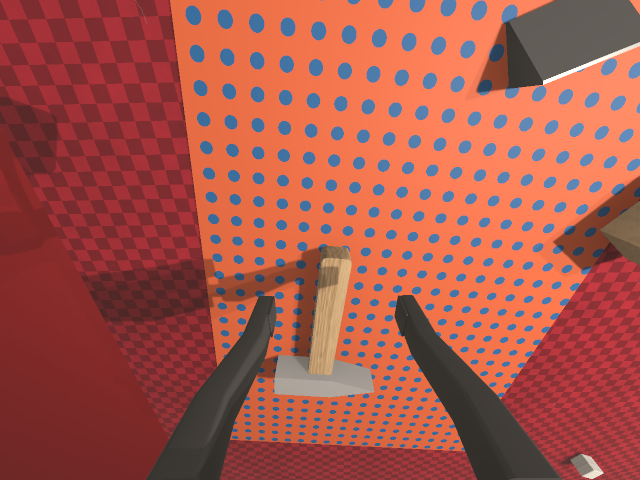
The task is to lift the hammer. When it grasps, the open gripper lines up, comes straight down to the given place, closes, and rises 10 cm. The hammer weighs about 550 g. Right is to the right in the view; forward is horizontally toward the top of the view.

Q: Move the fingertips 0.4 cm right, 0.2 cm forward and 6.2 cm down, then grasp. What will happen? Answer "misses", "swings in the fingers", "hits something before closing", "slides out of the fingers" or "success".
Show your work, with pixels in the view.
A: Open fingertips: [291, 255] and [381, 254]
Their height above the table: 1.0 cm
Way in: clear.
The fingers overlap it by 1.1 cm from their tips.
Width at the pads: 2.5 cm
Once gripped, the pads press on it head-on.
Weight: about 550 g
Center of mass: [316, 372], 14.8 cm horizontally from the middle of where it's gripped
That's more twist than the pads can resist.
Answer: swings in the fingers

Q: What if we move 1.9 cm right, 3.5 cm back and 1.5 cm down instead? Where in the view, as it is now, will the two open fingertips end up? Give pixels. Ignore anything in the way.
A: [307, 327] and [409, 327]

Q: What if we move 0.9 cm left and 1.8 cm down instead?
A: [266, 289] and [375, 288]

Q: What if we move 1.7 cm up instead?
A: [271, 326] and [403, 326]

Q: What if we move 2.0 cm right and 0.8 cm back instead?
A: [307, 315] and [425, 315]
